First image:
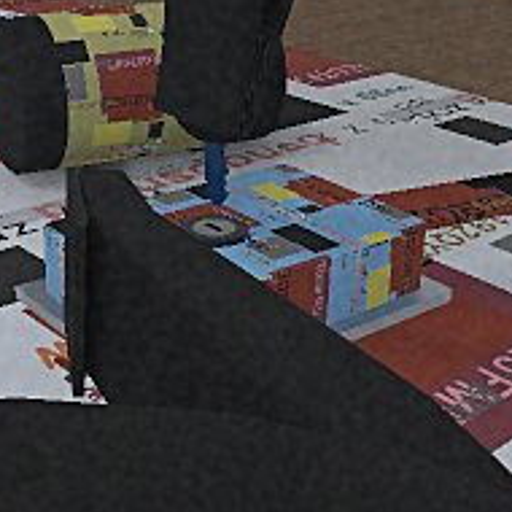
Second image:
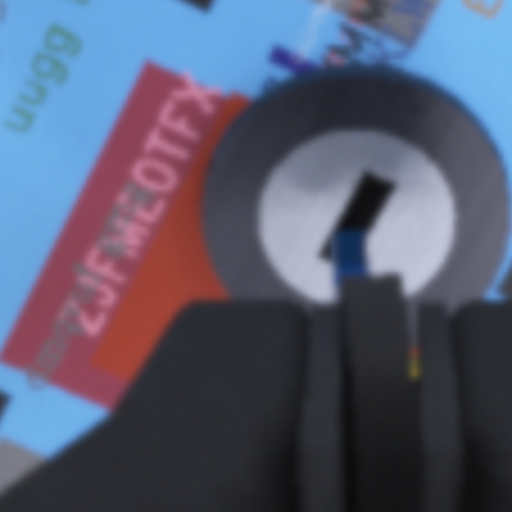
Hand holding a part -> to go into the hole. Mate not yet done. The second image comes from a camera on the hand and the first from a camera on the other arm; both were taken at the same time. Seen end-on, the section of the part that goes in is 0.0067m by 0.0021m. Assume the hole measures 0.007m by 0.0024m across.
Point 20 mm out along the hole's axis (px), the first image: (214, 161)
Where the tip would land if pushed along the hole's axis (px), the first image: (218, 227)
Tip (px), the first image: (218, 203)
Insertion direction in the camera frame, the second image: [0.00, -0.51, 0.86]
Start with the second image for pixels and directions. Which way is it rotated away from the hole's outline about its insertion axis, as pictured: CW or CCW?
CCW
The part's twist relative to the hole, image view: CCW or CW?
CCW
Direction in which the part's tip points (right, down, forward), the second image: [-0.06, -0.54, 0.84]
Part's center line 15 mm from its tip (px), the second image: (360, 369)
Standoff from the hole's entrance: 0.73 cm
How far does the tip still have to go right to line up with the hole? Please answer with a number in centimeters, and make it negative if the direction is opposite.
0.06
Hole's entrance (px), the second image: (356, 220)
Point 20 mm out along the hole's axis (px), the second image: (354, 361)
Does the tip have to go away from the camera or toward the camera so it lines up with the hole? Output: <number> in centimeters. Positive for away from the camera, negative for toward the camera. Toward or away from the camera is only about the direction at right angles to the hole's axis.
0.11
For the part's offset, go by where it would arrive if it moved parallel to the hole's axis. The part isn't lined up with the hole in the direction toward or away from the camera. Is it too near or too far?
Too near
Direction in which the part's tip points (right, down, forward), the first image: [0.12, 0.90, 0.42]
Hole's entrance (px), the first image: (214, 227)
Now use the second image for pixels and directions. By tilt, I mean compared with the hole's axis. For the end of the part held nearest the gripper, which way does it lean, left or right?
right
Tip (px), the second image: (347, 252)
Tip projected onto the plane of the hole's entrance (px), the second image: (348, 204)
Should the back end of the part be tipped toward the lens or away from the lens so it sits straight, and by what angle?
Toward the lens, 2°
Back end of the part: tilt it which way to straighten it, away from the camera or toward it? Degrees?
Toward the camera, 2°
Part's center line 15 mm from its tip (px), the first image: (216, 154)
